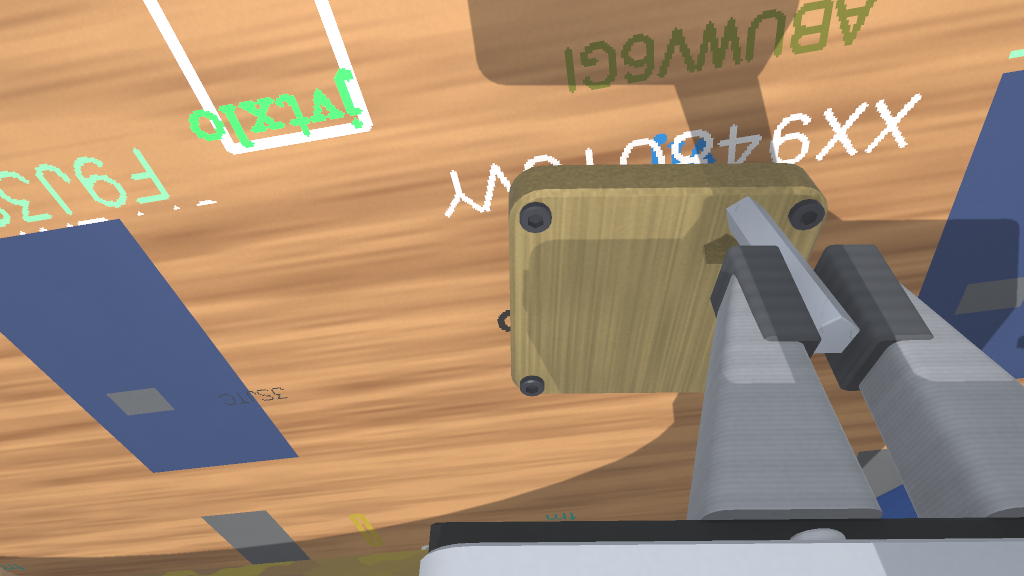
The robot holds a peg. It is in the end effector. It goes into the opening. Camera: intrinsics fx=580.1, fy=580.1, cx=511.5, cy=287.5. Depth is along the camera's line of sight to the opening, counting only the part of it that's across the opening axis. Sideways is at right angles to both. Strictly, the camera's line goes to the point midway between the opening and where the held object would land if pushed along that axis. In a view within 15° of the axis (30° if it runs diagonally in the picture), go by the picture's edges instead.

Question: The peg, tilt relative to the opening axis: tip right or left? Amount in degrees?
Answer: Left, 4 degrees
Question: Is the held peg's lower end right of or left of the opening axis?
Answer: Right
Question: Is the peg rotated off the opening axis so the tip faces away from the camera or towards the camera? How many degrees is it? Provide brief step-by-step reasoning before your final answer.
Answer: If it were straight, the peg would be seen about 40° from end-on
It's seen about 35° from end-on
Its back end leans 40 - 35 = 5° towards the camera, so its tip points away from the camera
So: Away, 5 degrees
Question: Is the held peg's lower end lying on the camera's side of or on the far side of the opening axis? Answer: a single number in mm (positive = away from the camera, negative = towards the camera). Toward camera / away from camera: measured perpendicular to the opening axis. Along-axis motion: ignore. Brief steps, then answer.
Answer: Tip at (743,213), opening at (722,251)
Gap along the axis ≈ 4.6 mm
Pushed straight in, it lands at (736,200)
Its miss has a component of 41.1 px towards the camera
Scale that way ≈ 3.68 px/mm
Offset = 41.1 / 3.68 = 11.2 mm
So: -11.2
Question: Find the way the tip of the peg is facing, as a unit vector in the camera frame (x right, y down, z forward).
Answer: [-0.01, -0.57, 0.82]
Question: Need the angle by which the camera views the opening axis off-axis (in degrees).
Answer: 42 degrees
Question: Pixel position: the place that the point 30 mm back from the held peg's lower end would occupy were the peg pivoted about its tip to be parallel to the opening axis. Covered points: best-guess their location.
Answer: (801,321)
